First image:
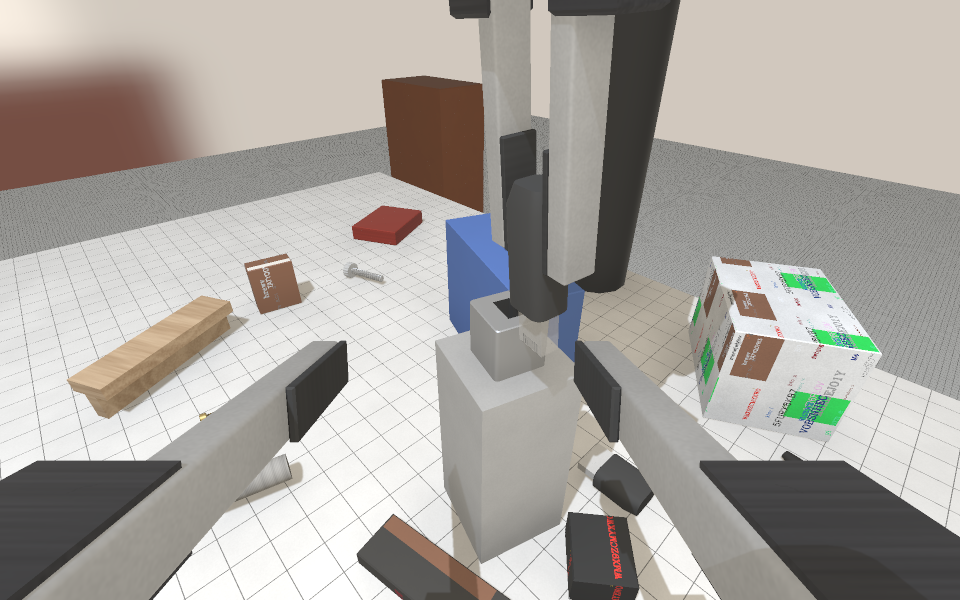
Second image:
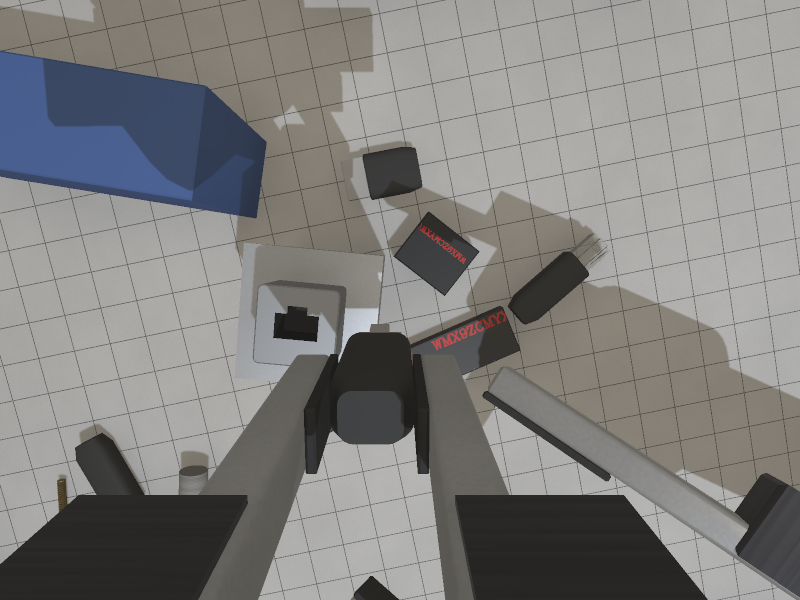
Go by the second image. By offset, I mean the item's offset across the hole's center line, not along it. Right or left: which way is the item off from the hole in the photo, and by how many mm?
Right, 23 mm
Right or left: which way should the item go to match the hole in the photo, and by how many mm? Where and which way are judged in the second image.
Left, 23 mm
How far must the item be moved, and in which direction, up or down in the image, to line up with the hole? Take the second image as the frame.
4 mm up
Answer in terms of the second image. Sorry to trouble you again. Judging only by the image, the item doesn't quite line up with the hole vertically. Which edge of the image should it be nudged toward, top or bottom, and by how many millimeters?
Top, 4 mm
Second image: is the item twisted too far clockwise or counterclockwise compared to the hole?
counterclockwise
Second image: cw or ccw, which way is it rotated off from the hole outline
ccw
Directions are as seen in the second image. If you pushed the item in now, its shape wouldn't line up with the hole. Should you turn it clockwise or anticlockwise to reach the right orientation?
Turn it clockwise.
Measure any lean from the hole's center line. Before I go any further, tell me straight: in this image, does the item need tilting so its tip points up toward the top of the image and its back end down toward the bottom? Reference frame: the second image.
No
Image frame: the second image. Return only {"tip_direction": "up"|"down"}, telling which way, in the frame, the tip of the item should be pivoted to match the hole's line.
{"tip_direction": "down"}
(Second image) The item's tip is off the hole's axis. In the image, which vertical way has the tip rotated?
Up
